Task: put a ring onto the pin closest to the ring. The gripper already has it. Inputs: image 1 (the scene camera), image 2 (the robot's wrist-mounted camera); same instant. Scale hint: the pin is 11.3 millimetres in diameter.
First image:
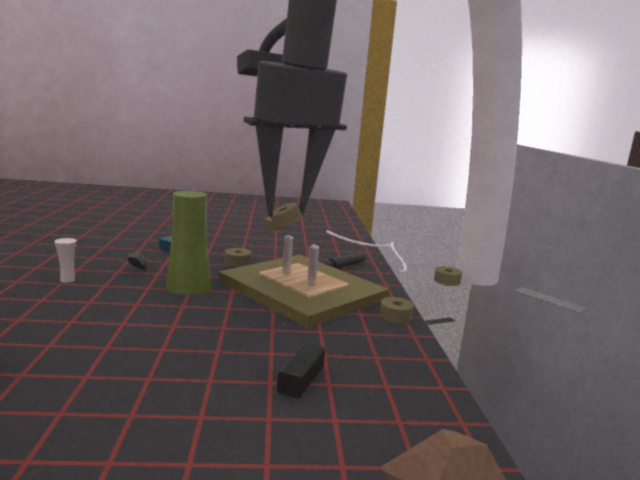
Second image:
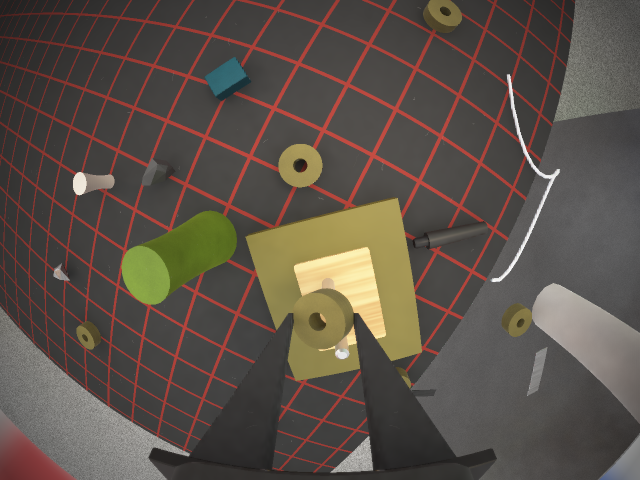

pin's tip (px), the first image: (288, 236)
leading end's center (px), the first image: (288, 221)
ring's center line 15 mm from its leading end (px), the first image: (283, 210)
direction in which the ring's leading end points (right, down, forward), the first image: [0.38, 0.87, 0.31]
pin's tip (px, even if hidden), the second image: (329, 306)
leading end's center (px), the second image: (328, 315)
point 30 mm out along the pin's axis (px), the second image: (329, 326)
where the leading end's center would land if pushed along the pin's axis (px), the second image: (327, 303)
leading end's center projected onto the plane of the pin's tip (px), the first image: (287, 235)
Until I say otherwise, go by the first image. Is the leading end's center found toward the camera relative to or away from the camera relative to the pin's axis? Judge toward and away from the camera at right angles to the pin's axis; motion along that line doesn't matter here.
away
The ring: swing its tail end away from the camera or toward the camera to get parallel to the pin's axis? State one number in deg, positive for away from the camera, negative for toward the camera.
+3
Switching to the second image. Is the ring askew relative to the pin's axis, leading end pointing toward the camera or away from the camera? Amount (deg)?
away, 12 deg
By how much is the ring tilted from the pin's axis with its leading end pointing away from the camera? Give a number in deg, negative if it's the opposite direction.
+12
